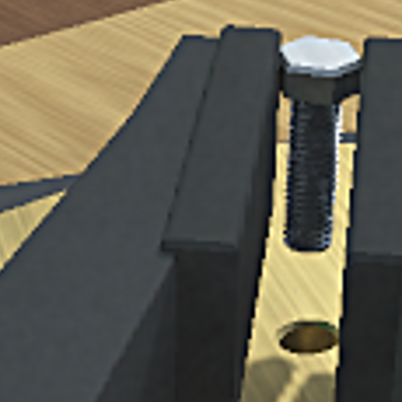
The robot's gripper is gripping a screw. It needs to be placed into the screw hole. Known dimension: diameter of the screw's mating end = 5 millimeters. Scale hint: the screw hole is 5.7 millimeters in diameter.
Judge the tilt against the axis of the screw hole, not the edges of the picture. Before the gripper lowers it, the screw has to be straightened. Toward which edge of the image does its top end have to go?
Left

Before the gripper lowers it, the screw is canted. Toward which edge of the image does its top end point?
Right

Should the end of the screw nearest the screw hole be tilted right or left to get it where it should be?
right

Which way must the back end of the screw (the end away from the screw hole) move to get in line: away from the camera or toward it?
Away from the camera

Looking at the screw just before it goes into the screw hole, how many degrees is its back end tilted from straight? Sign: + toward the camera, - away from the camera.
+3°

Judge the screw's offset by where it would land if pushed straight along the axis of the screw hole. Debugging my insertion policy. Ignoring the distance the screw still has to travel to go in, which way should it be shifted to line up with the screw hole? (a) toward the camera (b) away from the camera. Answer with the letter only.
a
